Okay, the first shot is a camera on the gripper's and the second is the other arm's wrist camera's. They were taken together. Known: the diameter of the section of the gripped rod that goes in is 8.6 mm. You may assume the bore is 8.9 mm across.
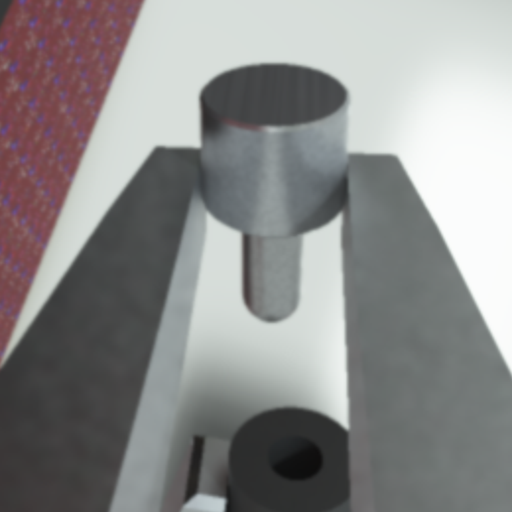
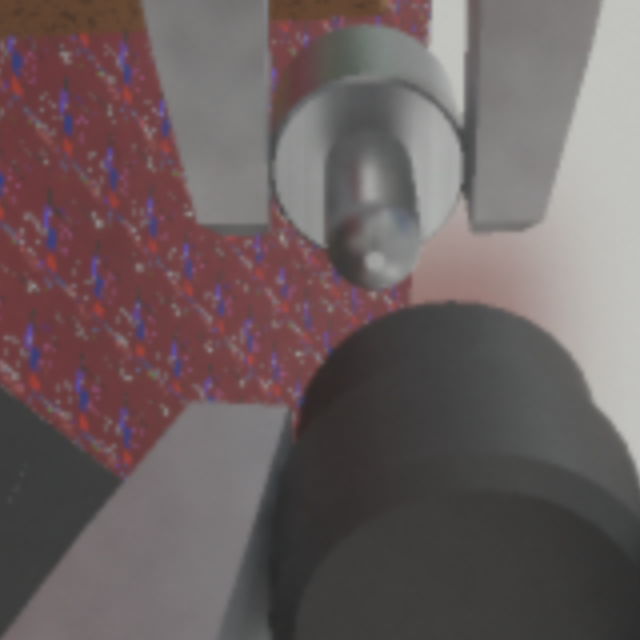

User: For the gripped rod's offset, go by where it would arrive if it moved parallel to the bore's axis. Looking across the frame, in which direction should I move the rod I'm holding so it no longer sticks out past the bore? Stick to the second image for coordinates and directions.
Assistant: To the right.

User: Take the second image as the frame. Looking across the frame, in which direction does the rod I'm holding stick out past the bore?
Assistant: To the left.

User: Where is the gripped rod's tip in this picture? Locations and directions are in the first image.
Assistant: [271, 315]

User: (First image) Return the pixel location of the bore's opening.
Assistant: [295, 457]

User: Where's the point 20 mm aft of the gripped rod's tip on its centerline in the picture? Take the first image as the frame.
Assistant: [272, 199]

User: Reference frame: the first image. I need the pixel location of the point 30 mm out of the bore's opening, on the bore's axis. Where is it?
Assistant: [300, 312]

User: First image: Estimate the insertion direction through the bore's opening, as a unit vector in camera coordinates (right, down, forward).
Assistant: [0.04, 0.88, 0.47]

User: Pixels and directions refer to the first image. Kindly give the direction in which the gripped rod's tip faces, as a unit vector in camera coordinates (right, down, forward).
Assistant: [0.04, 0.88, 0.47]

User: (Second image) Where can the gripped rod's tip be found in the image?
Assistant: [375, 261]

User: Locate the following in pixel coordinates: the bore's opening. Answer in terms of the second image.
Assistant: [446, 435]

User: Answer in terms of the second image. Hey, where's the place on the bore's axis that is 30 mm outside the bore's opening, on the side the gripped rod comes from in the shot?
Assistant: [422, 257]

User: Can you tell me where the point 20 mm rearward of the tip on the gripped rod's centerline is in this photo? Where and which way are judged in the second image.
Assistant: [368, 172]

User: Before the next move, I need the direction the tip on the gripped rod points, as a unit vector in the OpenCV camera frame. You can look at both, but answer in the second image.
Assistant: [0.00, 0.49, -0.87]

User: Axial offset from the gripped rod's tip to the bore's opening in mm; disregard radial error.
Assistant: 29 mm

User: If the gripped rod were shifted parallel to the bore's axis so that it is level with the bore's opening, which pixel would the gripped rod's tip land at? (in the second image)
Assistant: [388, 435]

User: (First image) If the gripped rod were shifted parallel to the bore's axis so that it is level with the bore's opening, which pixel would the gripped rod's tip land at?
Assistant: [269, 455]
